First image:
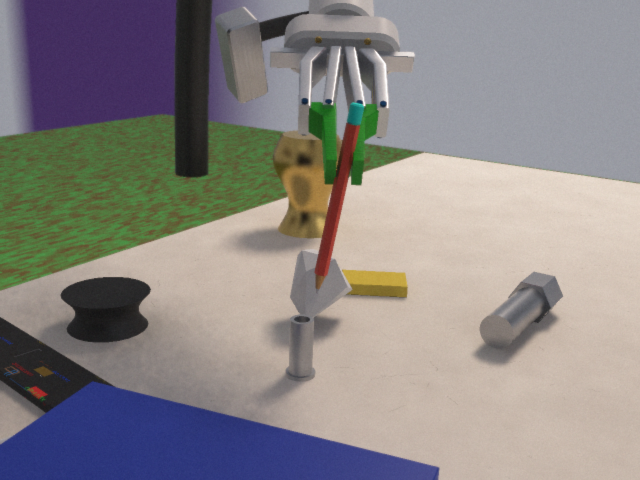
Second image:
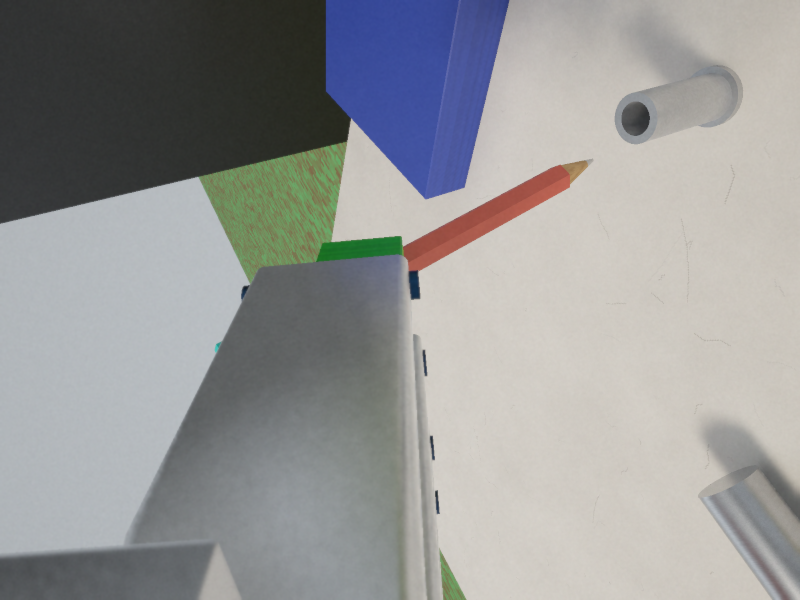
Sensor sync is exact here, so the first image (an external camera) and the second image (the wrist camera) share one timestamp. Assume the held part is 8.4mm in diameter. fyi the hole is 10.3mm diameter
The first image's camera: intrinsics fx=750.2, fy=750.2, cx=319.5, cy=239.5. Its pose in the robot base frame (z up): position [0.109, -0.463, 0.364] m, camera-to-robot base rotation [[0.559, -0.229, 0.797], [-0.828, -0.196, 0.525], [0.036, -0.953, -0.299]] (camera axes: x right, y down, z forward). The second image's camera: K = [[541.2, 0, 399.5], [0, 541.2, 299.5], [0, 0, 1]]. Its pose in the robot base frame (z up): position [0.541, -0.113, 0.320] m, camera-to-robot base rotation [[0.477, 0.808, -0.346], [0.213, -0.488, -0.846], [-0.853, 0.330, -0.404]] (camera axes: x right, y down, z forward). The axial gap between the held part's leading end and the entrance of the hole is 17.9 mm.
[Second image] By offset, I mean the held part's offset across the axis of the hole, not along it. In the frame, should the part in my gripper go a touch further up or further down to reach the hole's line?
up

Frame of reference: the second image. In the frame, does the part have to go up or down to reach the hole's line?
It has to go up in the frame.

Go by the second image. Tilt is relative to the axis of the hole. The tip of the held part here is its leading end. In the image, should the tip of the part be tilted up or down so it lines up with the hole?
down

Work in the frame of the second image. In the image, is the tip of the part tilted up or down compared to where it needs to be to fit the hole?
up

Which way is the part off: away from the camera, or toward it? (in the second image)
away

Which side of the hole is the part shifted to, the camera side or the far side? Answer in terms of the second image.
The far side, 3 mm.

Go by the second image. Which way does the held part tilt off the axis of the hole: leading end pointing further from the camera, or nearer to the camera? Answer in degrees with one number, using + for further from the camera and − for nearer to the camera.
-3

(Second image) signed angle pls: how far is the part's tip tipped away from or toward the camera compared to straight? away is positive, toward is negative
-3°

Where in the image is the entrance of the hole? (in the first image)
(302, 319)

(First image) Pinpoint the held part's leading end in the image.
(316, 293)

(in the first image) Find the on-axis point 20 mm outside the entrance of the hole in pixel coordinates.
(302, 290)

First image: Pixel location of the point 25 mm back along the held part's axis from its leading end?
(324, 256)

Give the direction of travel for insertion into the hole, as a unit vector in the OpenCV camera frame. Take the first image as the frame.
[-0.04, 0.95, 0.30]

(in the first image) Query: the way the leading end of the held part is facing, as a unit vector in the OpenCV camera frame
[-0.20, 0.94, 0.29]

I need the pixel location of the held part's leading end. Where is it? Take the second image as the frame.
(592, 159)

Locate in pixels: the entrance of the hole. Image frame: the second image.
(635, 118)

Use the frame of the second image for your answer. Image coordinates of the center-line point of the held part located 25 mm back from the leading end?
(531, 193)

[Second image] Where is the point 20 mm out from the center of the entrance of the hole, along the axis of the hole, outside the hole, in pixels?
(589, 132)

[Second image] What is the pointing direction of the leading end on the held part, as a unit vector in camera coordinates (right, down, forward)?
[0.82, -0.47, 0.32]

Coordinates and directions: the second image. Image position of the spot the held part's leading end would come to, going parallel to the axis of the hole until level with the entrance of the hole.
(632, 147)

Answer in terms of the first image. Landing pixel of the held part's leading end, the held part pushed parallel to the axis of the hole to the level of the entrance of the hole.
(315, 319)
